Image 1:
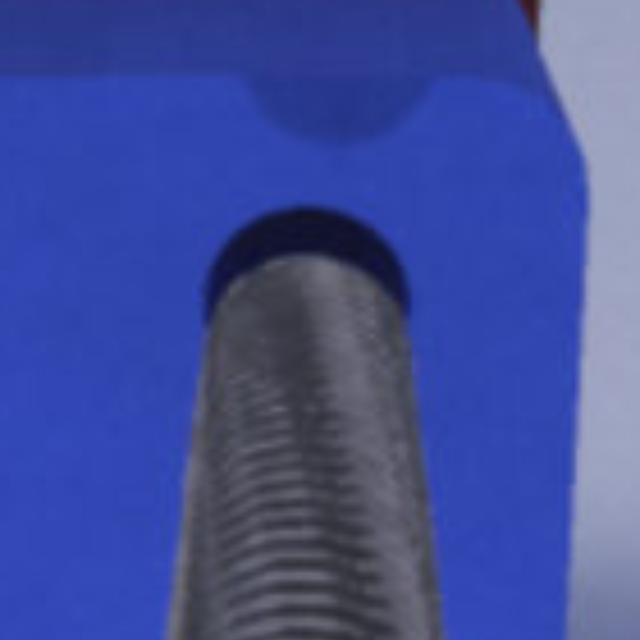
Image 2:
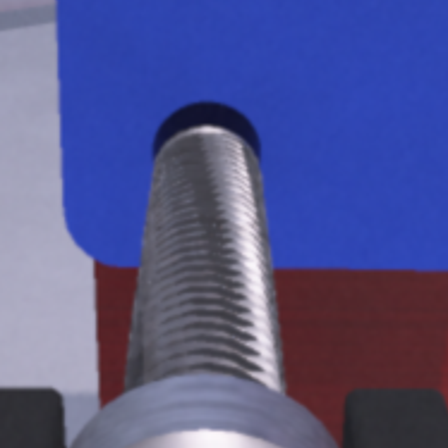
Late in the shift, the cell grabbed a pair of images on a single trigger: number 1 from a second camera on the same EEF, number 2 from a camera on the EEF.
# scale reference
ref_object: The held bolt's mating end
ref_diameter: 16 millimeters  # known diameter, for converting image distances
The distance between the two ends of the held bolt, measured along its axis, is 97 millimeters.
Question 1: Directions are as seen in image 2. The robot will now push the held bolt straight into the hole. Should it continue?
Yes. It's lined up and straight, so guide it straight in.
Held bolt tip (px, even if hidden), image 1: (306, 350)
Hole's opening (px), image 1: (306, 305)
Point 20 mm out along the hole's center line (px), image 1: (306, 389)
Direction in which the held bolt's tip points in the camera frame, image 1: [-0.02, -0.52, 0.85]
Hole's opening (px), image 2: (206, 153)
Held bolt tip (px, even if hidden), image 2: (206, 176)
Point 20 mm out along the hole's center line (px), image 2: (206, 196)
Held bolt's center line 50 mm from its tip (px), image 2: (205, 320)
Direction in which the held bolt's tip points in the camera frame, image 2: [-0.02, -0.52, 0.85]
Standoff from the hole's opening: 11 mm
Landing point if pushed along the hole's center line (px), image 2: (206, 153)
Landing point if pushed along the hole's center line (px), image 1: (306, 305)
